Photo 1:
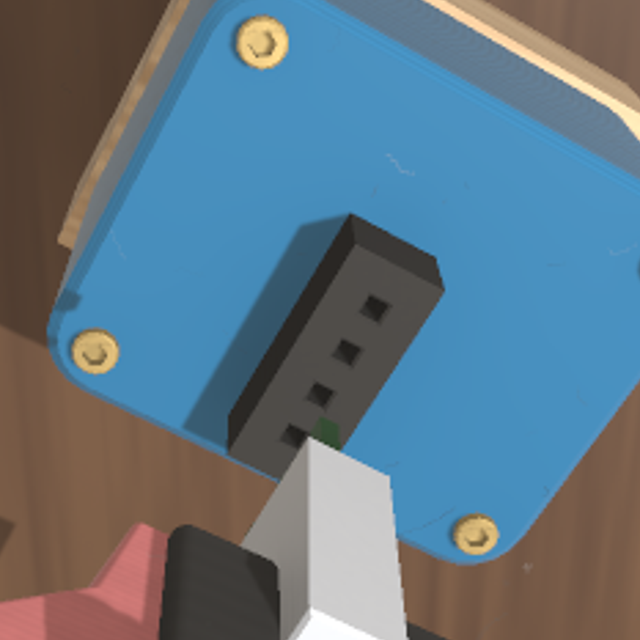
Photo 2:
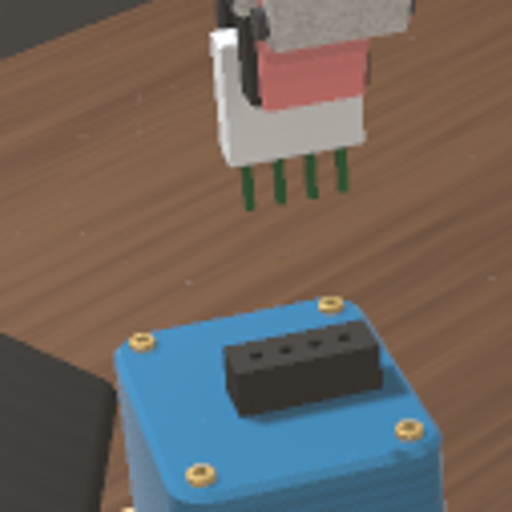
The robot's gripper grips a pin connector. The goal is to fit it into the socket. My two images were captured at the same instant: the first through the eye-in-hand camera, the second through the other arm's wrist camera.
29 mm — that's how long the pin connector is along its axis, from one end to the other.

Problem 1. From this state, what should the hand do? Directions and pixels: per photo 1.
Shift the pin connector 5.5 mm to the right and 4.0 mm further from the camera. Then guide it straight in.
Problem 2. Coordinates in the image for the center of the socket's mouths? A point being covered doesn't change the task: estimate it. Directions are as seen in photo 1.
[332, 375]
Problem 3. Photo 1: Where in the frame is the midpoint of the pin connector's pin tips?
[274, 508]
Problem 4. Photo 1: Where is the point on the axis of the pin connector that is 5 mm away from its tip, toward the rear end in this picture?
[272, 544]
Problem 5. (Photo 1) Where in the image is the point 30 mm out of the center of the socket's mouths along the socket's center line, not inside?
[349, 549]
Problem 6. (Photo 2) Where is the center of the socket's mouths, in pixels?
[301, 345]
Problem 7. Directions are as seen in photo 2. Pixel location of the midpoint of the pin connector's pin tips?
[296, 199]
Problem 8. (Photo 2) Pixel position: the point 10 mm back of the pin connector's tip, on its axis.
[292, 142]
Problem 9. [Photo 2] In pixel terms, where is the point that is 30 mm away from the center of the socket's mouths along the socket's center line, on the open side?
[288, 182]
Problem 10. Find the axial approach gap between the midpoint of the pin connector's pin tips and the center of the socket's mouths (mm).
30.0
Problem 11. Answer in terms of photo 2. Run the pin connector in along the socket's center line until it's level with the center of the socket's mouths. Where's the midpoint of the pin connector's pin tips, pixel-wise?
[309, 365]
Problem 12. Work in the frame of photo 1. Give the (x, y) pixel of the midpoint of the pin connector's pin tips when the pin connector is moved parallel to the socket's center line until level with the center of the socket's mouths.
[272, 340]
